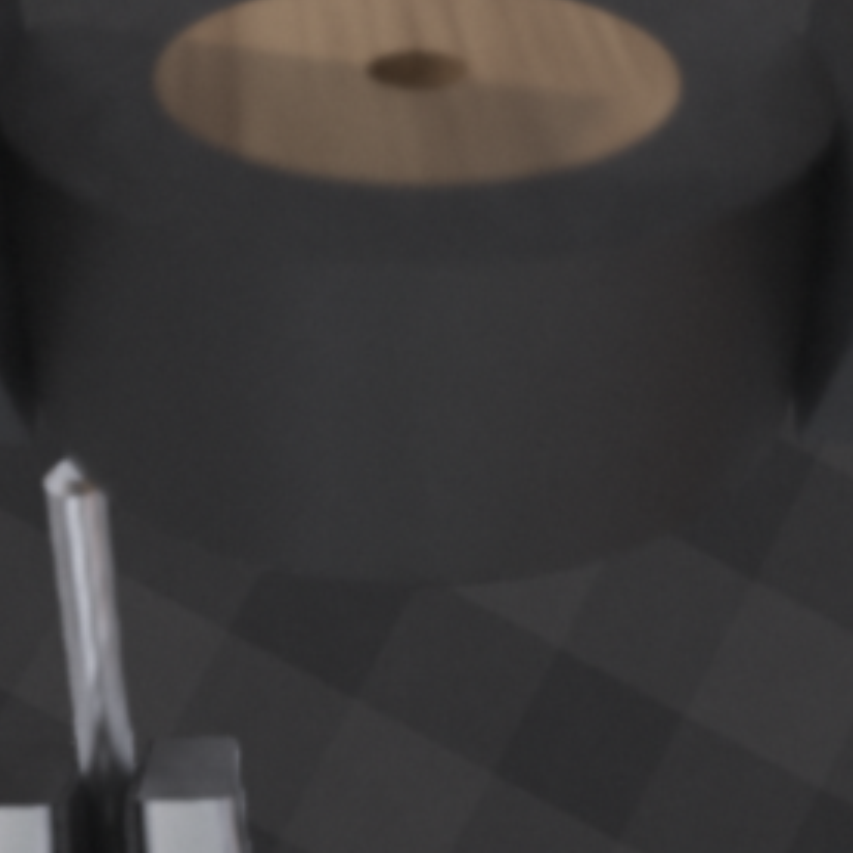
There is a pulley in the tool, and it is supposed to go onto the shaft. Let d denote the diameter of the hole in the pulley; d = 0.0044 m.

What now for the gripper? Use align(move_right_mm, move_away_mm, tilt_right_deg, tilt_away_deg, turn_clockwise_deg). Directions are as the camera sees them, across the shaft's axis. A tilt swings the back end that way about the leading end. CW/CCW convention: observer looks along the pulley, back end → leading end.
align(-17.9, 11.5, 1, 0, 0)
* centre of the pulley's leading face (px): [413, 371]
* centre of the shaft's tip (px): [74, 469]
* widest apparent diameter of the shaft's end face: 37 px
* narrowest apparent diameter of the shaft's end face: 20 px
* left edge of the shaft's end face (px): [55, 470]
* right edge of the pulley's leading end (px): [772, 355]
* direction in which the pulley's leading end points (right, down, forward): [-0.01, 0.76, 0.65]
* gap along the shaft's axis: 12.7 mm
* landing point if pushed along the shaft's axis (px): [405, 580]
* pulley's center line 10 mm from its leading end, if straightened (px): [421, 175]
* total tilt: 1 degree
